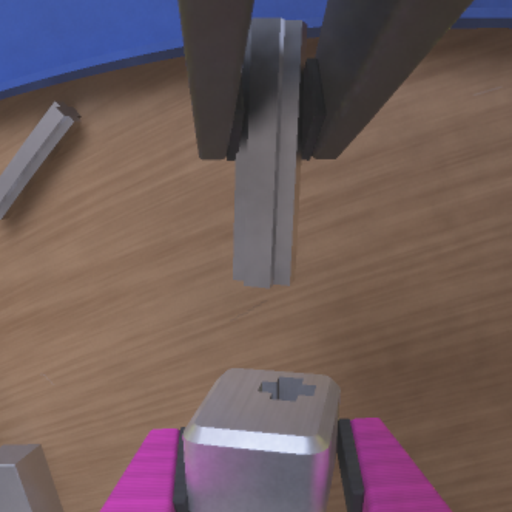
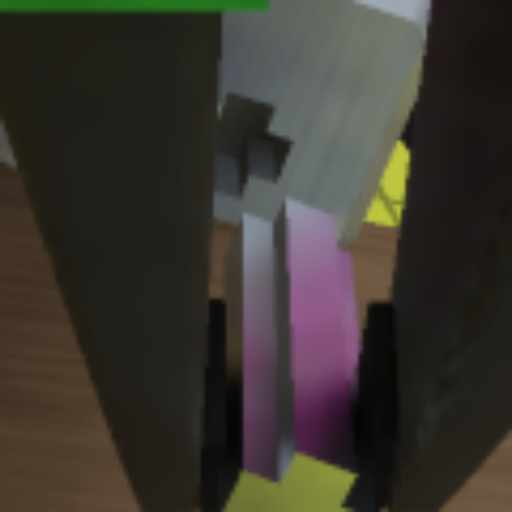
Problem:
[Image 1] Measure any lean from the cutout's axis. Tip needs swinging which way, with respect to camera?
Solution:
Toward the camera.
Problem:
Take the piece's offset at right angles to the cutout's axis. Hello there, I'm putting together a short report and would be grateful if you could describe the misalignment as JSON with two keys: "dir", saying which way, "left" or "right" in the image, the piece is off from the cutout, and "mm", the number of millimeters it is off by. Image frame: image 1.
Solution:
{"dir": "left", "mm": 4.1}
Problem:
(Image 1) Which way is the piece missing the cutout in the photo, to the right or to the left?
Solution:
It's missing it to the left.
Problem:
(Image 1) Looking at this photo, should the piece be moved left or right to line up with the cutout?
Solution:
It should be moved right.
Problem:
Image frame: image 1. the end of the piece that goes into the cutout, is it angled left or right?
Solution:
left
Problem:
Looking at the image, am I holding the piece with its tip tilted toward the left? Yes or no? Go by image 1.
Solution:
Yes
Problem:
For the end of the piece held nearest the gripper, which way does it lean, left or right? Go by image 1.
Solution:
right
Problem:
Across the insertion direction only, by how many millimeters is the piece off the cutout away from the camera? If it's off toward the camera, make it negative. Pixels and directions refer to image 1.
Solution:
+0.8 mm
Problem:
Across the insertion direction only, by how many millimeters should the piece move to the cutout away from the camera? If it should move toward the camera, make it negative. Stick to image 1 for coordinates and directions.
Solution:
-0.8 mm
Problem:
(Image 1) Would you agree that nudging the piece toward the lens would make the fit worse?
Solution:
No
